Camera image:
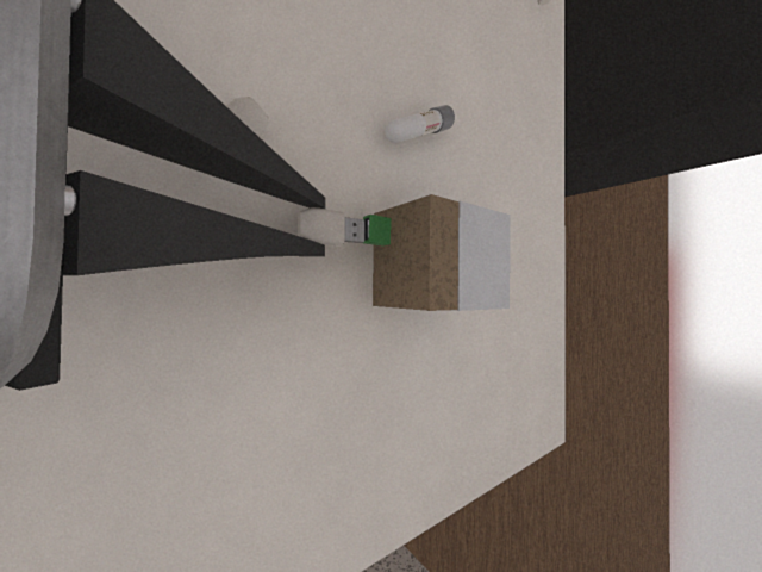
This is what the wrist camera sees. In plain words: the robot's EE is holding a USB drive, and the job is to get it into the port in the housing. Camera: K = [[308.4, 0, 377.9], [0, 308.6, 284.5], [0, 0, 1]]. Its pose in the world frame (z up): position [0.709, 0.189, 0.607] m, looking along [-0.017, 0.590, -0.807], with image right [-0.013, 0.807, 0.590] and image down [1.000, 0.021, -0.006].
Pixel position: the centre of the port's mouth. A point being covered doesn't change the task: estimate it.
(366, 229)

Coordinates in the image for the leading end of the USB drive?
(362, 231)

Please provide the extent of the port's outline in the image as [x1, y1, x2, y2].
[363, 217, 368, 240]

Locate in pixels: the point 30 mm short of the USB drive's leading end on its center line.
(307, 225)

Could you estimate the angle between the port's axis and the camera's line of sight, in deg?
57°

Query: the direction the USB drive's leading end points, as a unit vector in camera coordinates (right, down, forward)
[0.86, 0.02, 0.50]

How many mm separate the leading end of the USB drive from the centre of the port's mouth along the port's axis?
5.0 mm

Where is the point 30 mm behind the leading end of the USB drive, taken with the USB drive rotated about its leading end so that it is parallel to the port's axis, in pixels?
(309, 223)

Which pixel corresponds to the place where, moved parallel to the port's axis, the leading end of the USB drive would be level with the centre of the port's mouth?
(370, 232)

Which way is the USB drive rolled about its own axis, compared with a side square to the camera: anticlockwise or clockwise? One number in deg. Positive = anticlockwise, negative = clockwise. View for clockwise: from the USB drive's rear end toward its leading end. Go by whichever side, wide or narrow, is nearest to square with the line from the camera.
14

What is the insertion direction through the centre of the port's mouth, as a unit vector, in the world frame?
[0.00, 1.00, 0.00]

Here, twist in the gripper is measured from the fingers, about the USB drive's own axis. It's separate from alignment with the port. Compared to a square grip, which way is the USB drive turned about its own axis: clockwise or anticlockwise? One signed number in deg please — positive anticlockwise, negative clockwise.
2

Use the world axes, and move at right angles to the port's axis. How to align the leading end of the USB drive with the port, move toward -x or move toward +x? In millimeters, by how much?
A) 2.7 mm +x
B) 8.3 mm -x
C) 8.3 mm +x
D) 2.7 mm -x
D

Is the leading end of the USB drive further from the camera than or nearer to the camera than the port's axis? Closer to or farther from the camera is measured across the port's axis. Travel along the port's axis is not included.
Nearer

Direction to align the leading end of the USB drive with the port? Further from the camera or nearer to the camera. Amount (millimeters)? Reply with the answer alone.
Further, 4.5 mm

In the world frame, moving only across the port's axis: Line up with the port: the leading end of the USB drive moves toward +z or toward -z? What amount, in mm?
-z, 4.0 mm

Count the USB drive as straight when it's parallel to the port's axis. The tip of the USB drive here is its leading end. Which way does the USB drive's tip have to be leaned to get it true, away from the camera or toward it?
Away

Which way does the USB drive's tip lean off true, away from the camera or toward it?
Toward
